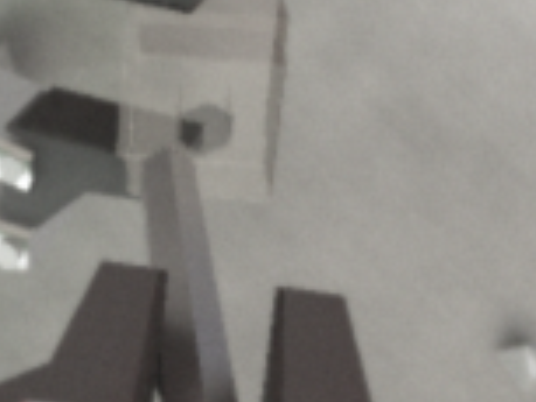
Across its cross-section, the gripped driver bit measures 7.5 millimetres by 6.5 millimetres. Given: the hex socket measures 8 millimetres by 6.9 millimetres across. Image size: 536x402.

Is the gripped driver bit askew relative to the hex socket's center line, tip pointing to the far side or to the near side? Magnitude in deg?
Far side, 3°
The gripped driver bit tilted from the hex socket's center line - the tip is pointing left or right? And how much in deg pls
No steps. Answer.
Left, 3°
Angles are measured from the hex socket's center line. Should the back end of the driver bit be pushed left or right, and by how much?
Left, 3°
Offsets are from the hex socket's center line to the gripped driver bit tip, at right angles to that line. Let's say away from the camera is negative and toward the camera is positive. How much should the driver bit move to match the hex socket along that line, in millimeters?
-1.0 mm
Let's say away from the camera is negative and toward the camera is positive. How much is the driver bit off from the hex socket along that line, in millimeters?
+1.0 mm
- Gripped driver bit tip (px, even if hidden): [166, 172]
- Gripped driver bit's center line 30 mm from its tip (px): [187, 328]
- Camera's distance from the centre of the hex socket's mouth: 15.7 cm
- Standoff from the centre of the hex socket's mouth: 11.2 mm
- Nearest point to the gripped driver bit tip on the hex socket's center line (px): [210, 176]
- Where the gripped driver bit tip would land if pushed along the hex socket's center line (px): [165, 126]
